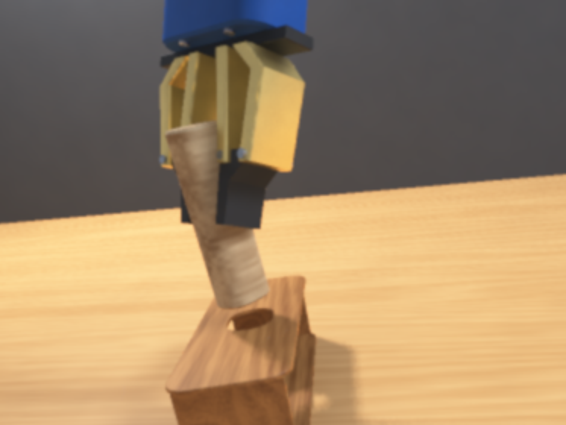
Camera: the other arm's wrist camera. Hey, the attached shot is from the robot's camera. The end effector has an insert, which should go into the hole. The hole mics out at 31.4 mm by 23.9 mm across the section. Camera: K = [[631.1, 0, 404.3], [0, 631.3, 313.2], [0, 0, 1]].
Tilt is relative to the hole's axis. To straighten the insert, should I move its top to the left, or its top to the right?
Top to the right

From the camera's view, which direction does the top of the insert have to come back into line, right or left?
Right

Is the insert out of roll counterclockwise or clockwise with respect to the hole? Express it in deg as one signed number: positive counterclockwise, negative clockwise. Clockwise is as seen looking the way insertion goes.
-42

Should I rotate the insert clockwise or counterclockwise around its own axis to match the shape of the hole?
Counterclockwise

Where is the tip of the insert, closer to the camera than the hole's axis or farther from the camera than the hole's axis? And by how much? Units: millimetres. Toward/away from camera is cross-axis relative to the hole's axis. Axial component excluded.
Unclear from this view: somewhere between 7.0 mm closer and 4.0 mm farther. I'd look again from closer, or from another side.

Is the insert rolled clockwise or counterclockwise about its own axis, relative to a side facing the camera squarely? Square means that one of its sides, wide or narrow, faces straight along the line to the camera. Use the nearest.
Counterclockwise
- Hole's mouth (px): (250, 318)
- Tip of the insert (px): (244, 299)
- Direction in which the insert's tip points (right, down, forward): [0.17, 0.91, 0.38]
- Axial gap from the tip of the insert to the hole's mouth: 11.4 mm
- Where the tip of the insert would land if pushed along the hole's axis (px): (248, 319)
